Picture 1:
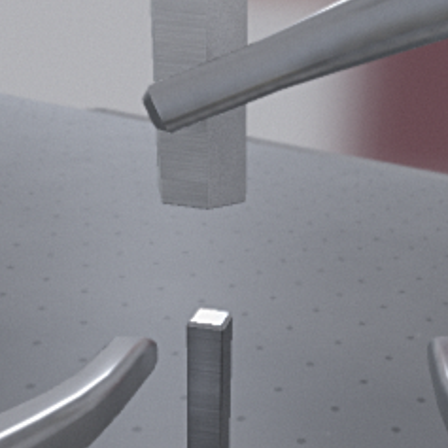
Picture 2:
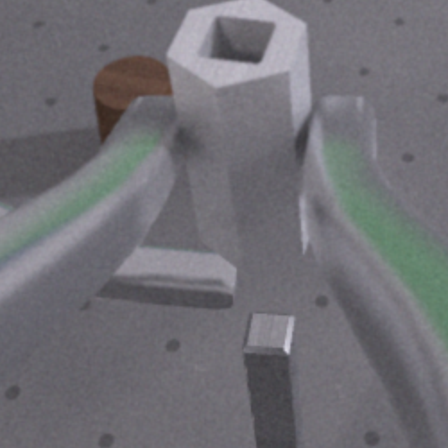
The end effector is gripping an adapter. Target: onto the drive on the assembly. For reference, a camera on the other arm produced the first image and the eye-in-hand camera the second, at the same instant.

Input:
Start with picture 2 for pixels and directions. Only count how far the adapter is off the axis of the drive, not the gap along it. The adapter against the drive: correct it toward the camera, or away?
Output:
toward the camera
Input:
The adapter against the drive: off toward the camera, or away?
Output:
away
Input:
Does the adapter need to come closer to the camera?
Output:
Yes.
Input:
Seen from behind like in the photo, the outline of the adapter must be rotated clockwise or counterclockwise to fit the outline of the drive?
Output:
counterclockwise
